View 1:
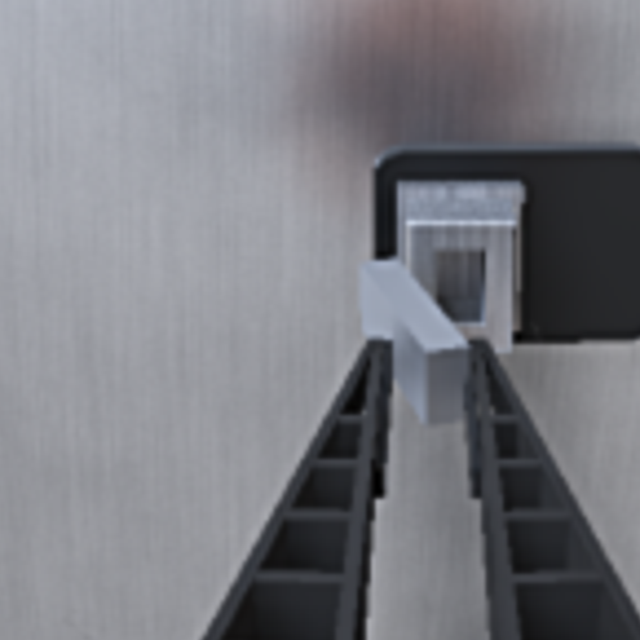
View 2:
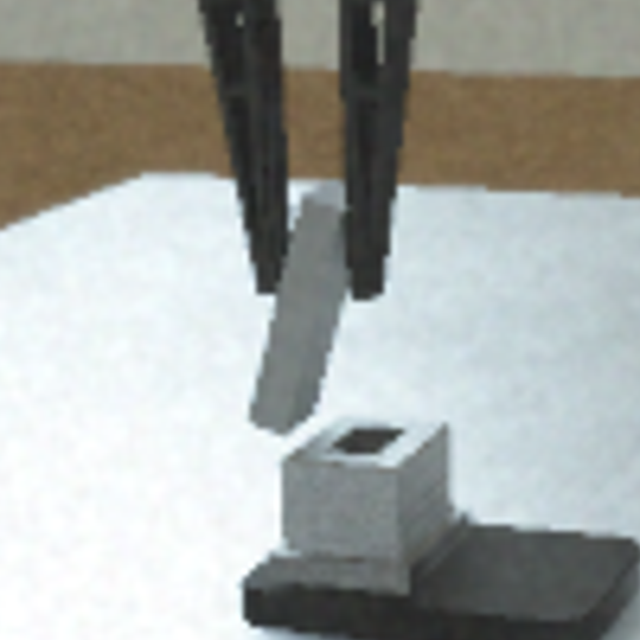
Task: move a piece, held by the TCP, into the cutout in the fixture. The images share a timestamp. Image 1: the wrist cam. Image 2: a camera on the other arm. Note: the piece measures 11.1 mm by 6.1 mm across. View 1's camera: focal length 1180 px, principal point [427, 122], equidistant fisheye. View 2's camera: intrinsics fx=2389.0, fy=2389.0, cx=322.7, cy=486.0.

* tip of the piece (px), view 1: [379, 293]
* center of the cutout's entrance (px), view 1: [460, 288]
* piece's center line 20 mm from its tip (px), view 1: [416, 344]
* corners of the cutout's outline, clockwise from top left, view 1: [436, 250], [485, 250], [484, 325], [436, 325]
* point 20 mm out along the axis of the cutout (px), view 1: [464, 338]
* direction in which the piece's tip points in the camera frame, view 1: [-0.30, -0.23, 0.93]
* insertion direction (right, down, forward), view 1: [0.00, -0.22, 0.98]
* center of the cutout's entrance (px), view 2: [366, 439]
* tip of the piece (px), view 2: [280, 418]
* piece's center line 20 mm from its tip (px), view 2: [313, 288]
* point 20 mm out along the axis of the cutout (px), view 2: [361, 299]
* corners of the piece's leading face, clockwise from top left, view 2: [245, 422], [277, 399], [315, 414], [284, 438]
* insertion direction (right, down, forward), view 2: [0.04, 0.95, 0.31]
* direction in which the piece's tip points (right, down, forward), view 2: [-0.23, 0.88, 0.42]
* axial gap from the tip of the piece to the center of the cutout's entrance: 2.1 mm
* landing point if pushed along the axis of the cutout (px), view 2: [281, 433]
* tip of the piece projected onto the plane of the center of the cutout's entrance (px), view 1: [379, 288]

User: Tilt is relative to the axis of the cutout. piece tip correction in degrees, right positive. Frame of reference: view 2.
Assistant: 15.6

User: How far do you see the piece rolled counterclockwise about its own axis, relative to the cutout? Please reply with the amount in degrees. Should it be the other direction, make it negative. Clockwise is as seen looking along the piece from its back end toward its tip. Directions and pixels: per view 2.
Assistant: 0.0

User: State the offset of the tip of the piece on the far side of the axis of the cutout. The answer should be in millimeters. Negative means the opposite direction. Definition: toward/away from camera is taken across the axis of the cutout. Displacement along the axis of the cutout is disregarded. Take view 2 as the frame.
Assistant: 4.9

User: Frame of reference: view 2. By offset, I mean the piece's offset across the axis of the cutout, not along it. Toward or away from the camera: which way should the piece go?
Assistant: Toward the camera

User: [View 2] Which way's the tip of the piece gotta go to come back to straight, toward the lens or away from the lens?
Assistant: Toward
